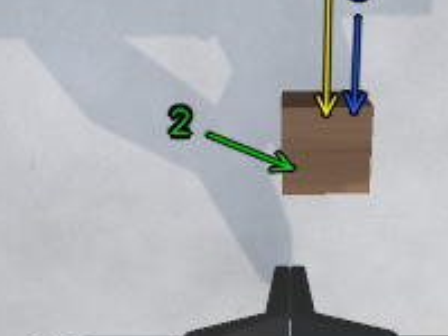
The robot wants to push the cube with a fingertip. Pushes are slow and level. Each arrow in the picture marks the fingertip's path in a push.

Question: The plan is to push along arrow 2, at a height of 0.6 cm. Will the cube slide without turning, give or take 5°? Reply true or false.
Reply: false
